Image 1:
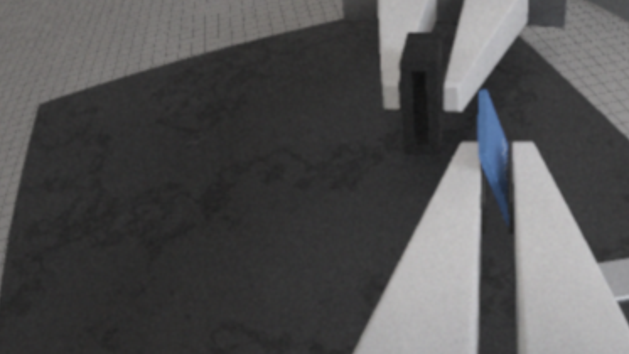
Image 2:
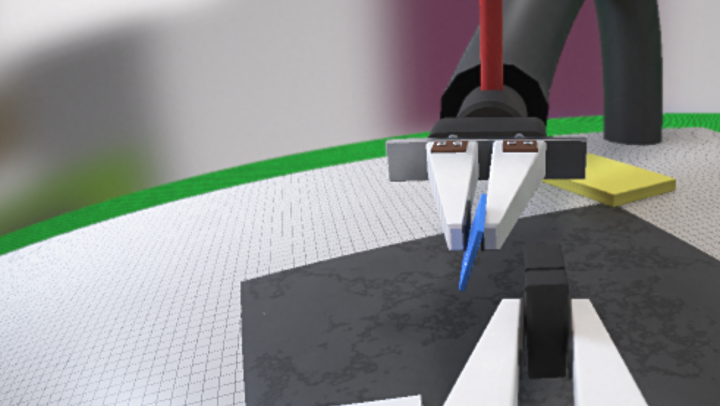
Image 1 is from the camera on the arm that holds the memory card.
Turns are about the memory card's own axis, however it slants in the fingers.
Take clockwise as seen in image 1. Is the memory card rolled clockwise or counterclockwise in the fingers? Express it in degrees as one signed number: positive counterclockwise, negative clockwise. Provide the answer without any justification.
18
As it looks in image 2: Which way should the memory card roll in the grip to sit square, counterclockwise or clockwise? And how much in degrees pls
counterclockwise, 18 degrees
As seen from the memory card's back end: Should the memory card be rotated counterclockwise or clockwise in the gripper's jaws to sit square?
clockwise
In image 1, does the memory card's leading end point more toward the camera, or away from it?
away
